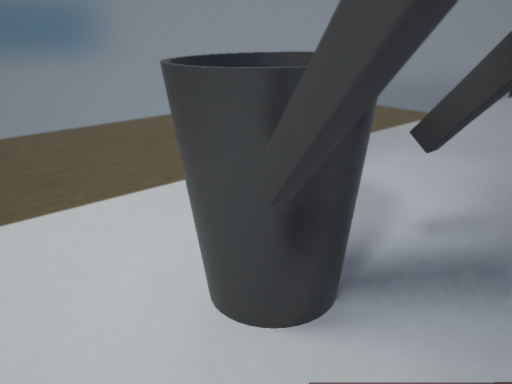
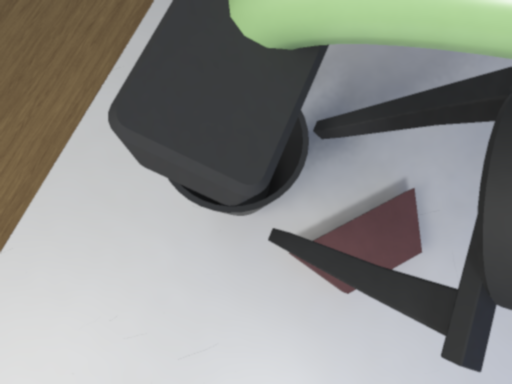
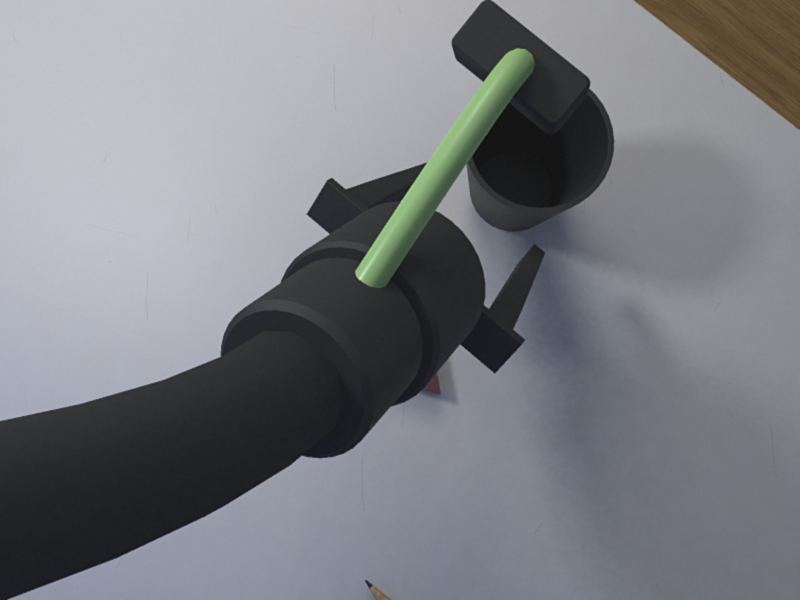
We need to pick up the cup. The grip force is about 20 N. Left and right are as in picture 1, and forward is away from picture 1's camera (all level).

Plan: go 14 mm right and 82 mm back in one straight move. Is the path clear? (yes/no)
yes
